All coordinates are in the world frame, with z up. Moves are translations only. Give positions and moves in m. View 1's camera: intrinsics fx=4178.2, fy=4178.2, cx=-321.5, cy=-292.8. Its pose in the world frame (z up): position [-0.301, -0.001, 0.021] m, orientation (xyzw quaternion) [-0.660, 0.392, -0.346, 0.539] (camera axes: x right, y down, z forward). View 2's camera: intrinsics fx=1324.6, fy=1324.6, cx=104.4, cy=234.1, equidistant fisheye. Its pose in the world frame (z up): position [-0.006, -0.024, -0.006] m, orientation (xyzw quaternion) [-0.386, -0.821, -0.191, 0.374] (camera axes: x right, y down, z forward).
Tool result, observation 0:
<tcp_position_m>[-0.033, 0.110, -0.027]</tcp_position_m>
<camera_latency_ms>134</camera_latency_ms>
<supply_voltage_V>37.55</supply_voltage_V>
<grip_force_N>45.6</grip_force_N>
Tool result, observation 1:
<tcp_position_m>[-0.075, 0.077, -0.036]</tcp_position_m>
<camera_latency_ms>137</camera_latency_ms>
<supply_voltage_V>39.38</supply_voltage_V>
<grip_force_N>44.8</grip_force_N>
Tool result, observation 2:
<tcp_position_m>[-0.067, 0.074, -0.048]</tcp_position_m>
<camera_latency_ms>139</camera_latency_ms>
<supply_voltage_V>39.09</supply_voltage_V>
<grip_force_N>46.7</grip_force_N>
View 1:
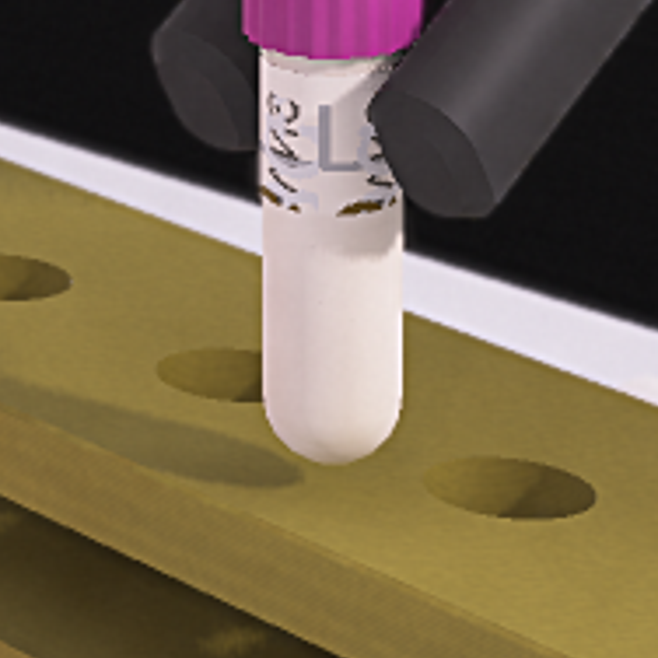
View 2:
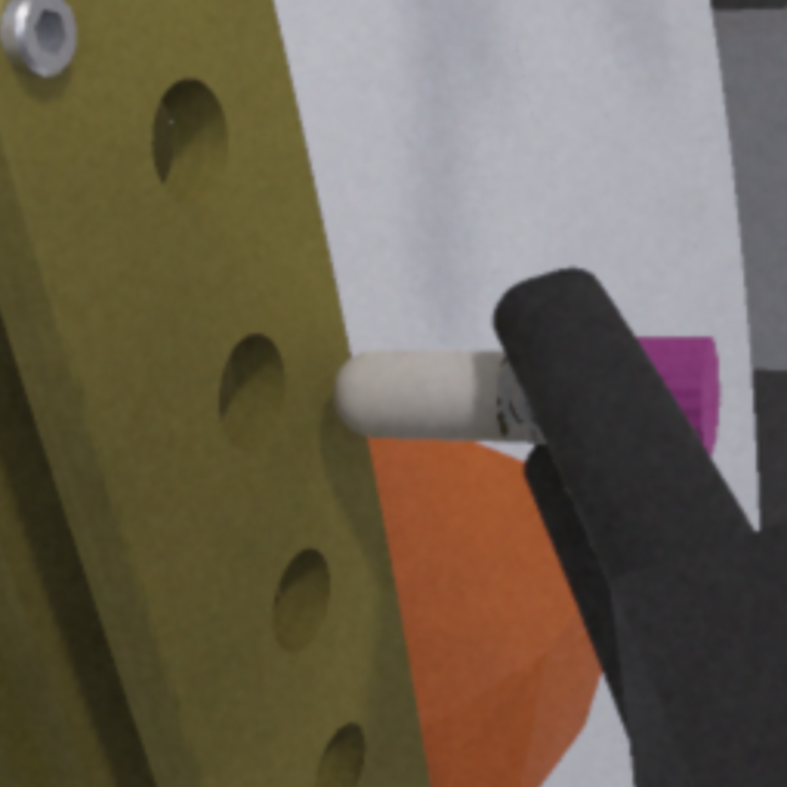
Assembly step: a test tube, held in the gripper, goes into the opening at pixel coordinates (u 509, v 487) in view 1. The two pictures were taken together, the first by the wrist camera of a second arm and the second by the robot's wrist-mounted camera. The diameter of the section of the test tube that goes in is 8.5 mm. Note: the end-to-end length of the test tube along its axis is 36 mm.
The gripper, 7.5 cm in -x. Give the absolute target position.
[-0.142, 0.074, -0.048]
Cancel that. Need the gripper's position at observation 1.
[-0.075, 0.077, -0.036]
